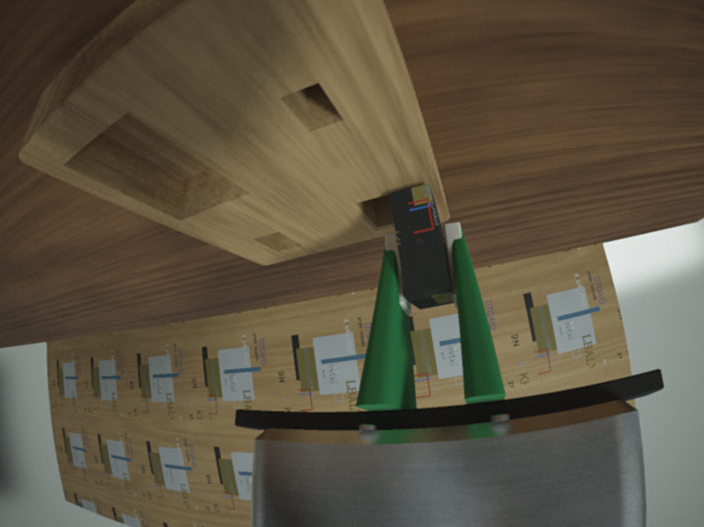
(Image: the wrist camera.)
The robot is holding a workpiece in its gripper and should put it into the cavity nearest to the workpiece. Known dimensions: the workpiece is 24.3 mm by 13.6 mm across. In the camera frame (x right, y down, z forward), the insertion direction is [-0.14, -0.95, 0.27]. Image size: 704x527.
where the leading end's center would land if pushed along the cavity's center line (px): (414, 197)
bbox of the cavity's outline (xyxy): [354, 191, 418, 229]
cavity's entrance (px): (389, 212)

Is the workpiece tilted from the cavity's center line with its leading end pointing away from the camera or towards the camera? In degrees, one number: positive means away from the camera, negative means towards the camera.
1

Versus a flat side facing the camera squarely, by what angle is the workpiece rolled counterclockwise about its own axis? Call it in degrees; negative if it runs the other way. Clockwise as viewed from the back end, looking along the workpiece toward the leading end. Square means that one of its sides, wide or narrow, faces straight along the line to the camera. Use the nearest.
6

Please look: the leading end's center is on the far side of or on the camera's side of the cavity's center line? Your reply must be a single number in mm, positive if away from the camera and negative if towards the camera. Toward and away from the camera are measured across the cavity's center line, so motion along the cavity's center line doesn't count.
-9.6

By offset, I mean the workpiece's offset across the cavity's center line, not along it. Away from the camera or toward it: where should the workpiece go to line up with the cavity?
Away from it
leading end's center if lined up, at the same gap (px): (390, 218)
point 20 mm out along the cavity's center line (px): (397, 262)

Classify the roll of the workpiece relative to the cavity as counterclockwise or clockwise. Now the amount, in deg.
0 deg
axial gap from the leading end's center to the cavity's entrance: 2.3 mm
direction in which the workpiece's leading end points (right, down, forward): [-0.13, -0.95, 0.28]
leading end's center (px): (415, 202)
